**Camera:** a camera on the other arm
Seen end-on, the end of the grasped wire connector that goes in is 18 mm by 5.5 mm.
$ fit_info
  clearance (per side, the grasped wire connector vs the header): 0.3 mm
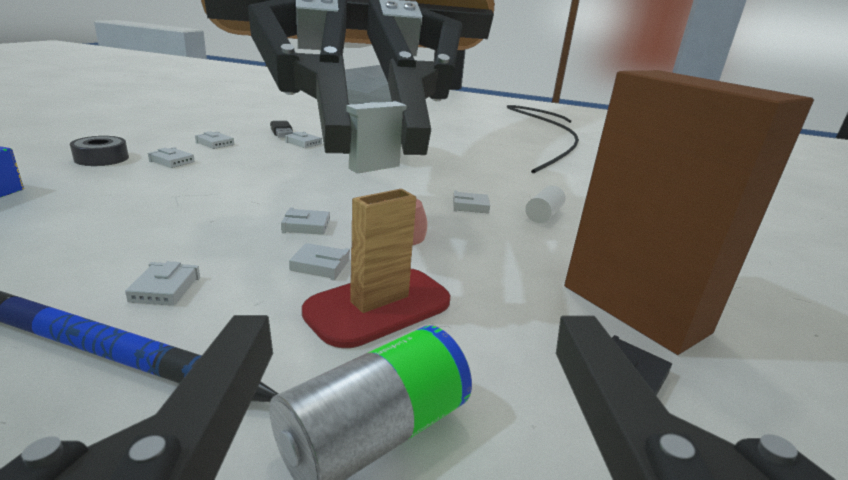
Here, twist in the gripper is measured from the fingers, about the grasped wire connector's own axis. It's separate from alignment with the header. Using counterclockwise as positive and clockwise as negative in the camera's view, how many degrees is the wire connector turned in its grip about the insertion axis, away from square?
+27.1°
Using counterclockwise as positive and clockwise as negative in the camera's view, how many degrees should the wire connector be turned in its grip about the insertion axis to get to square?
-27.1°
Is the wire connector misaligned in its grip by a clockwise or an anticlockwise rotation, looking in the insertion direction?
Anticlockwise
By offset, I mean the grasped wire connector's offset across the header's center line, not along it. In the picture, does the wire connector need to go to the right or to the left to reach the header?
It needs to go to the right.
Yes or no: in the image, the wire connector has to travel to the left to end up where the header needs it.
No
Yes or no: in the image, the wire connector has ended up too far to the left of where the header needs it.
Yes
